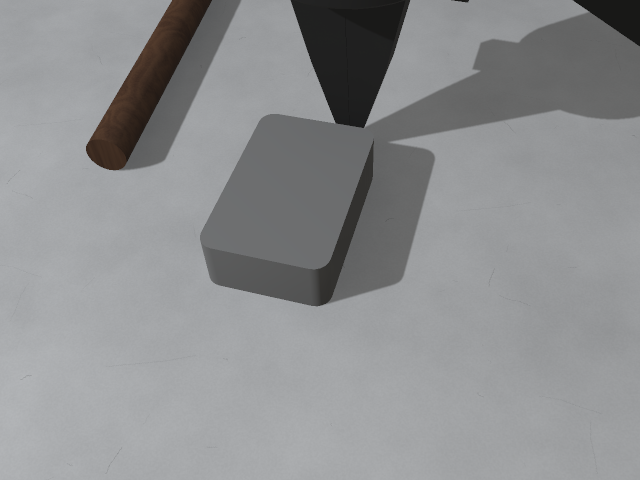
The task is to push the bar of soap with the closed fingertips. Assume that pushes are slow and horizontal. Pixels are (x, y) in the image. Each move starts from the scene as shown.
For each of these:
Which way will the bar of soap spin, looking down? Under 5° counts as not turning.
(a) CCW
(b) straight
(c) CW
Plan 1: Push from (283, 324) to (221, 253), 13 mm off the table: c
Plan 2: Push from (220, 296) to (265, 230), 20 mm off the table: b
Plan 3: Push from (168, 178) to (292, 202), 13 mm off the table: b
